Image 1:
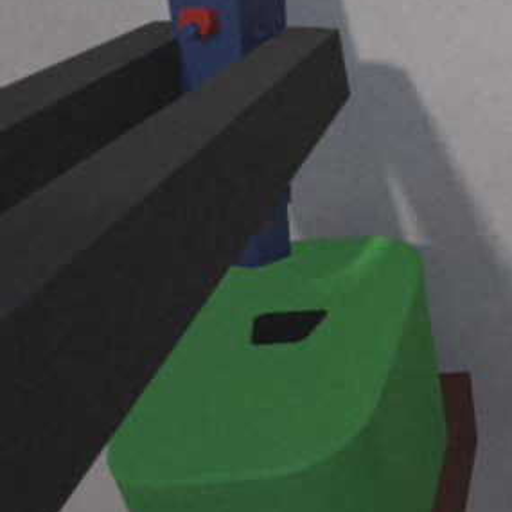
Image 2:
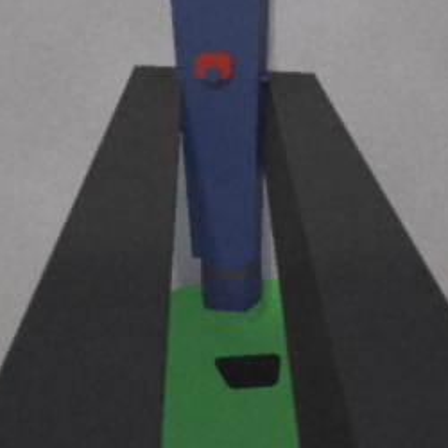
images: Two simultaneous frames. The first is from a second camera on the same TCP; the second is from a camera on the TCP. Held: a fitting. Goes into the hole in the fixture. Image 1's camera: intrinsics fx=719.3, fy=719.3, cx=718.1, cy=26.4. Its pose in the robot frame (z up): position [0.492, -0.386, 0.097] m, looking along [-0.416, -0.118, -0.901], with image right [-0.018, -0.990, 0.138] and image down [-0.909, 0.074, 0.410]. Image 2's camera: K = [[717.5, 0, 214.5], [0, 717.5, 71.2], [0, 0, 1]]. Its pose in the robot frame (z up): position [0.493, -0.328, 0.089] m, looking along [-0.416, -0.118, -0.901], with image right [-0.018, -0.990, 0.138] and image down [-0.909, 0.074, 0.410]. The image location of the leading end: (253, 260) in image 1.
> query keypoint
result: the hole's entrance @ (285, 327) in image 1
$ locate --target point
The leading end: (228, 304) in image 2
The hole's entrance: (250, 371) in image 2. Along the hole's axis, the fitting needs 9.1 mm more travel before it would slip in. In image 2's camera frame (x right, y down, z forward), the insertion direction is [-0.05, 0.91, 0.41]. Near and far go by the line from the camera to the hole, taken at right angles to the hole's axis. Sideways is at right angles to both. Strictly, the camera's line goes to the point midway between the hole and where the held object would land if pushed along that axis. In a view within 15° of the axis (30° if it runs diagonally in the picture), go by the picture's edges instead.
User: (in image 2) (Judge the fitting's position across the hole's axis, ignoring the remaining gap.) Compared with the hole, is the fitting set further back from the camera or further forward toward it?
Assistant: Further back
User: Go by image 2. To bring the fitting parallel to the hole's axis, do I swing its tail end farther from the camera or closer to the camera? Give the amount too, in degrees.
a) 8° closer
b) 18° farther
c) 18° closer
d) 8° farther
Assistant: c
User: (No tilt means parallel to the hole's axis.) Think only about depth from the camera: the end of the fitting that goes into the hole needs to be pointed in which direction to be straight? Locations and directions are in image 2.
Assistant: Away from the camera
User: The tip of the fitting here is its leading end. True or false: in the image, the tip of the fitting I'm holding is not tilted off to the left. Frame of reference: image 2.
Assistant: True
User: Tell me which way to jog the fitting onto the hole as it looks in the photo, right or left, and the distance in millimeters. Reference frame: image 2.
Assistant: Right, 3.4 millimeters
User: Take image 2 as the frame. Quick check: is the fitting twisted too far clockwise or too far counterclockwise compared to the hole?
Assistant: clockwise
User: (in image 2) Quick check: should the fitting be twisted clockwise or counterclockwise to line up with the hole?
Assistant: counterclockwise
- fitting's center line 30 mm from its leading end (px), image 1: (230, 18)
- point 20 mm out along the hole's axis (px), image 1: (252, 198)
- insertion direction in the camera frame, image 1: [-0.05, 0.91, 0.41]
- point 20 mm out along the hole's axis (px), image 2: (262, 242)
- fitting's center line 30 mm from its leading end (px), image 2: (222, 62)
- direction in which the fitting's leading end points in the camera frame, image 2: [0.03, 0.99, 0.10]
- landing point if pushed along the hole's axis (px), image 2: (224, 359)
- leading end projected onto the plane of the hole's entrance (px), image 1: (267, 315)
